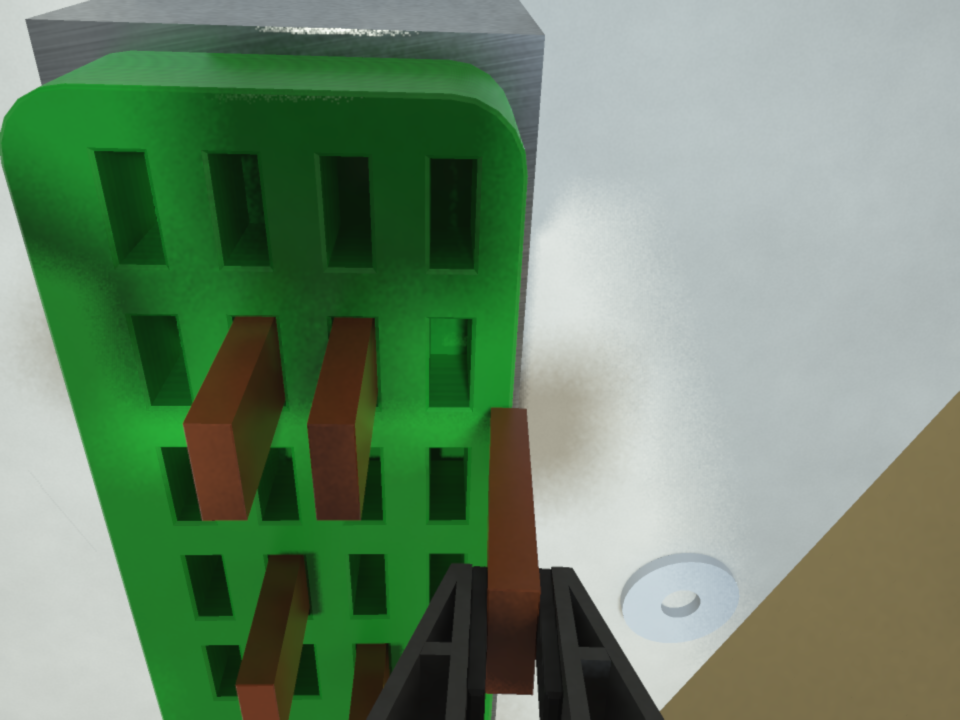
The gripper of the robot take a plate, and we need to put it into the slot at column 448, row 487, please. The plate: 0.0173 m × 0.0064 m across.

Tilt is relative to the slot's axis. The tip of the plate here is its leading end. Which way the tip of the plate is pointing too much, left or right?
It points too much to the right.

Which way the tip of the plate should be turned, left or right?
It should be turned to the left.

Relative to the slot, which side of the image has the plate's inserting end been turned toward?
Right

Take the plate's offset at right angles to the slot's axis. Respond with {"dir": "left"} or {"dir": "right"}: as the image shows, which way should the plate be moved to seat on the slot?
{"dir": "left"}

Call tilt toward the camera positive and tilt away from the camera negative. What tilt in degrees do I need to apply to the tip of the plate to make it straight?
+8°

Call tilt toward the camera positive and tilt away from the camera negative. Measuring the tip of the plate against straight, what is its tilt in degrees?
-8°

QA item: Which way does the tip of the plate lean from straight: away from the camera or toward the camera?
The tip leans 8° away from the camera.

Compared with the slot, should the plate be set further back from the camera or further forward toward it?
Further back

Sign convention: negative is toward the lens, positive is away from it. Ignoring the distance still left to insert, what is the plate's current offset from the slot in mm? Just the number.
-9.4

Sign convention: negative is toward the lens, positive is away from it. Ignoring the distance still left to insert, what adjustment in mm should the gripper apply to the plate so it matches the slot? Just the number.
9.4
